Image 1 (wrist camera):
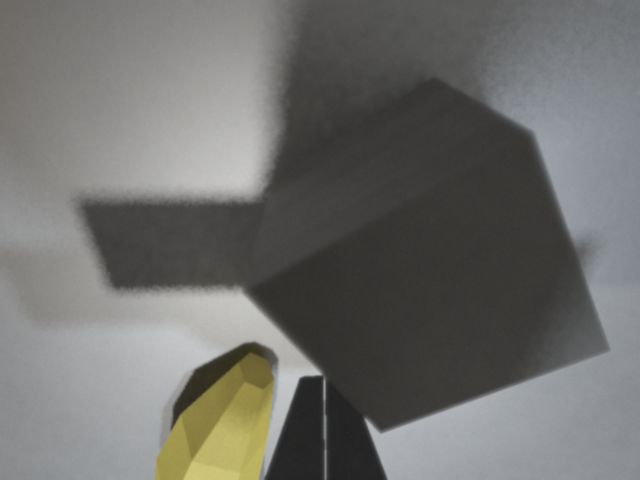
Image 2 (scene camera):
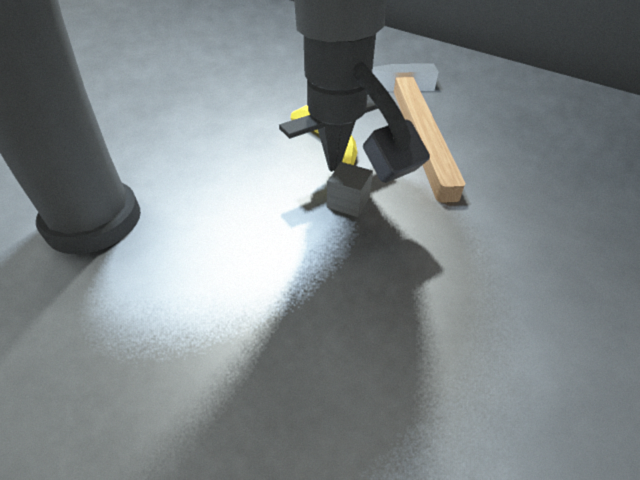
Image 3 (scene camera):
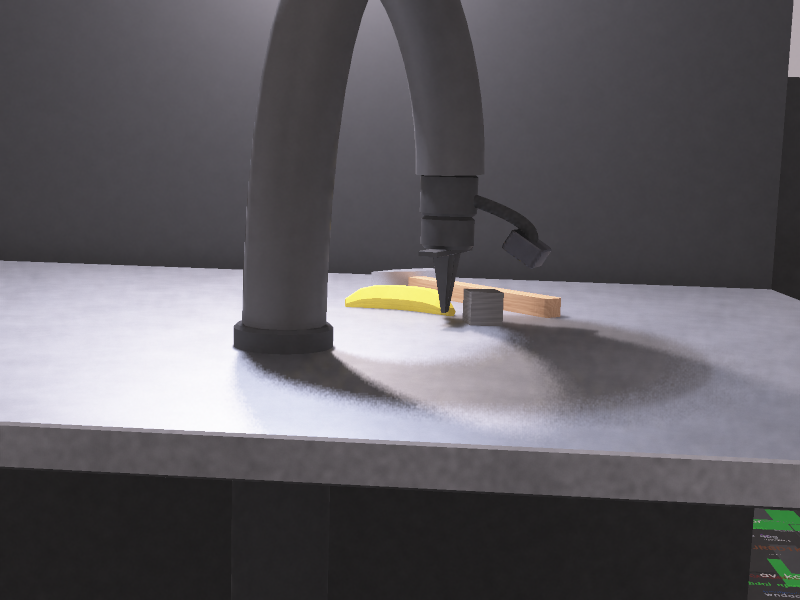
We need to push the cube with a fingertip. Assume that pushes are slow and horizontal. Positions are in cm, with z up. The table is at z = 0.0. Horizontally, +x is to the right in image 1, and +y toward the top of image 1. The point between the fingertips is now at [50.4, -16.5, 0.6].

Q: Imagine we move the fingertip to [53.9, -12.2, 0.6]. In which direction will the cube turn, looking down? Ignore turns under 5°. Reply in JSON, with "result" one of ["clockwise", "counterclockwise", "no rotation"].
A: {"result": "counterclockwise"}
